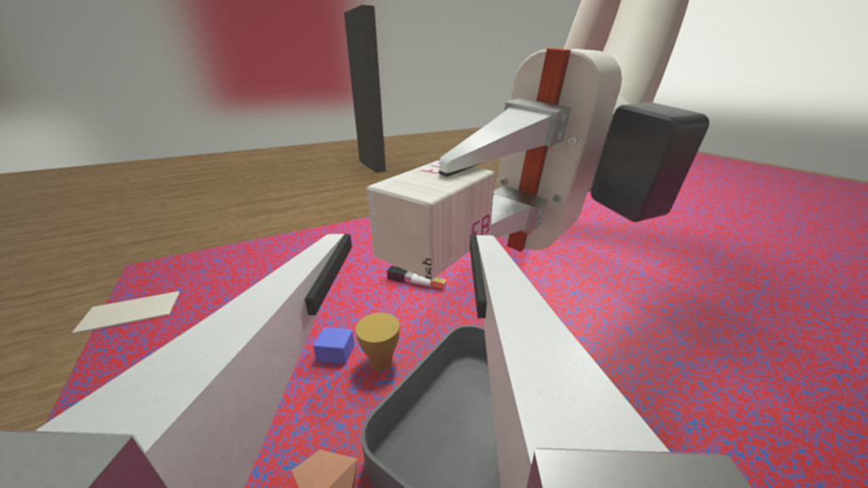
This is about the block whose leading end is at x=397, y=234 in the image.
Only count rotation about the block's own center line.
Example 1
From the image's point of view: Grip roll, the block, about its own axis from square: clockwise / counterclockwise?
counterclockwise
